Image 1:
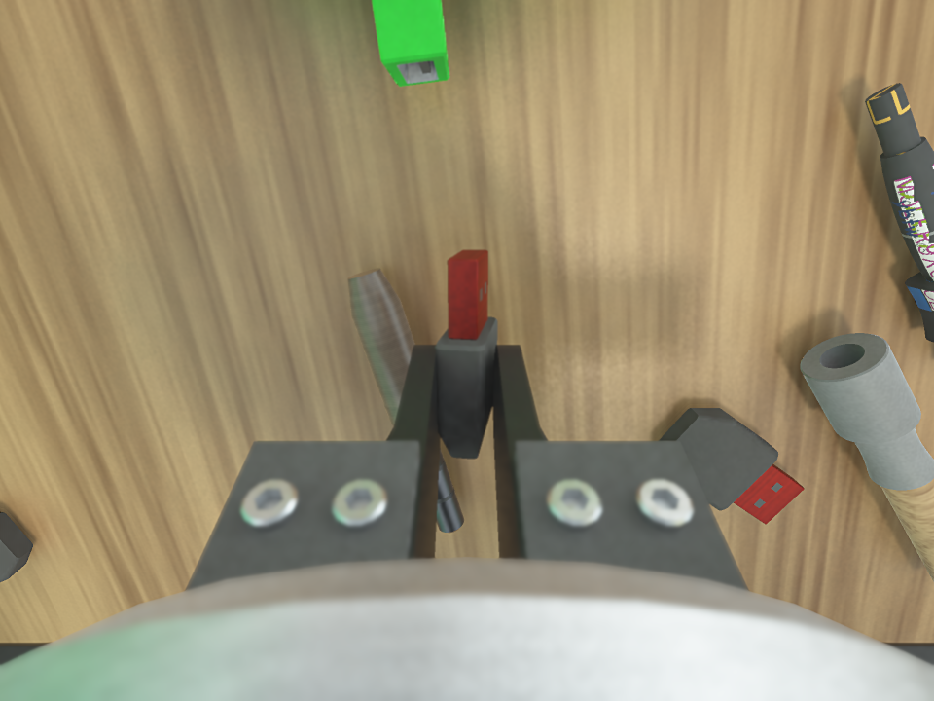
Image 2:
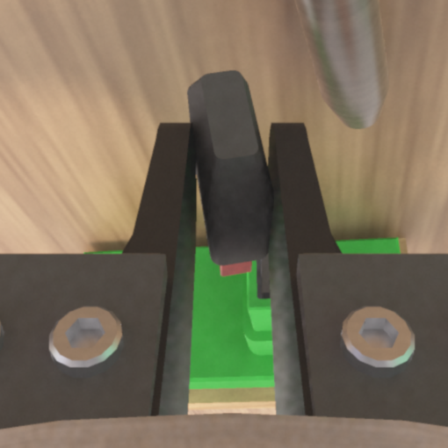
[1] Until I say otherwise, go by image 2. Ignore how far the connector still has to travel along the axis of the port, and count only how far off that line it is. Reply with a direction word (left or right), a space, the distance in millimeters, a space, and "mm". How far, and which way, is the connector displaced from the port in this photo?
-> left 5.4 mm
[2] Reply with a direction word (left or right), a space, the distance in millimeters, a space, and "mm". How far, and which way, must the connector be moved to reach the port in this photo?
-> right 5.4 mm
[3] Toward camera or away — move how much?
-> 4.9 mm away from the camera.
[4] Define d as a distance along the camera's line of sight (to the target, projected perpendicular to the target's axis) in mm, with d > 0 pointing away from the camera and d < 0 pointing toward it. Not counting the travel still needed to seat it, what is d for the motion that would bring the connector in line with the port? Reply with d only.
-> 4.9
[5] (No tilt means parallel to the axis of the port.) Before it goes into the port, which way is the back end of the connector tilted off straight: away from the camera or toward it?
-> The back end is tilted 2° toward the camera.
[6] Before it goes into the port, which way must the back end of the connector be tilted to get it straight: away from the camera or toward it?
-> The back end must be tilted 2° away from the camera.
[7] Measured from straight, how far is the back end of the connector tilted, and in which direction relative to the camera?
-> 2°, toward the camera
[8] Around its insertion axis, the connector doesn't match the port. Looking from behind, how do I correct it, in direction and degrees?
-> Clockwise by 10°
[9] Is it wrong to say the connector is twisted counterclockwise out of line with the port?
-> No
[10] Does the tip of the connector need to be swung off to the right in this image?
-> Yes.
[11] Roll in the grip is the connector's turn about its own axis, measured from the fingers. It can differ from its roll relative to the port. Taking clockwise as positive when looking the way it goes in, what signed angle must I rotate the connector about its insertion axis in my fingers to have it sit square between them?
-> 10°
